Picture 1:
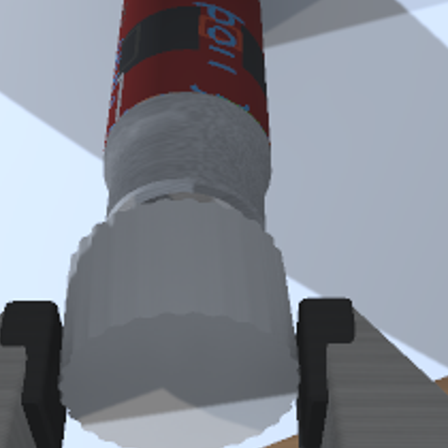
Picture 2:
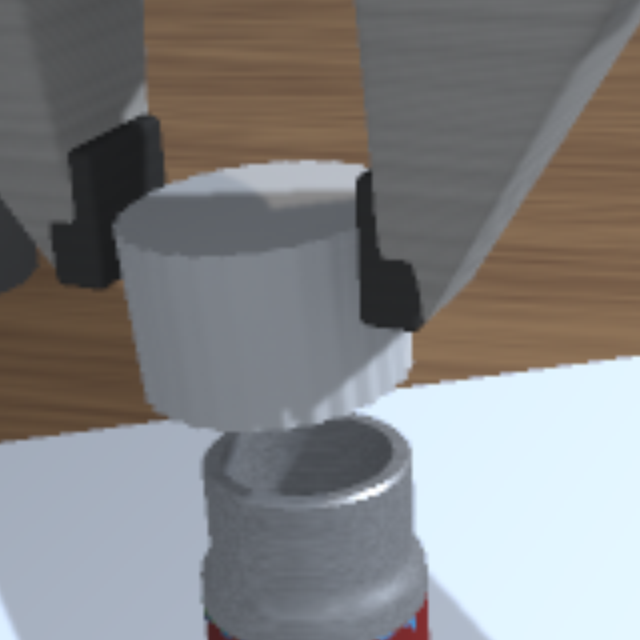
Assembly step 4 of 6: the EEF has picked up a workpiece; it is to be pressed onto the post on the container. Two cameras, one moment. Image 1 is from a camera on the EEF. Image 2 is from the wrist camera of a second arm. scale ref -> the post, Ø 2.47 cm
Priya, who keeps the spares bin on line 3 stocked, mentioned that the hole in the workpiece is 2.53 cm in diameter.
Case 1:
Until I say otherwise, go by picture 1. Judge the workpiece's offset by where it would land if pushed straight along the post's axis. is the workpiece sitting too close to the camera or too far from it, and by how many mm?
too close to the camera, 6 mm
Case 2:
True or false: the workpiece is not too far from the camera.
True
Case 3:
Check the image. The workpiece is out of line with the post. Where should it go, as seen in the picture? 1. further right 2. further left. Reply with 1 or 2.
1
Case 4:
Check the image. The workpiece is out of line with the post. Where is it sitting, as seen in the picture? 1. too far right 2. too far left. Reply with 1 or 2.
2
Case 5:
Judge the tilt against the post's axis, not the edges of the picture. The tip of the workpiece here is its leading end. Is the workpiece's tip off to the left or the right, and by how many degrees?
The left, 3°
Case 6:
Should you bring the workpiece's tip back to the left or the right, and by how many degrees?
The right, 3°
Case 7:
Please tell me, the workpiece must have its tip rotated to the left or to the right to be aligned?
To the right.
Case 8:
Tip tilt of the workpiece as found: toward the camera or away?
As found, the tip is tilted 2° away from the camera.
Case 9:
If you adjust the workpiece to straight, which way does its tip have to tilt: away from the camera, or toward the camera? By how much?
Toward the camera, 2 degrees
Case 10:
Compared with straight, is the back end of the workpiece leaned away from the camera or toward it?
Toward the camera
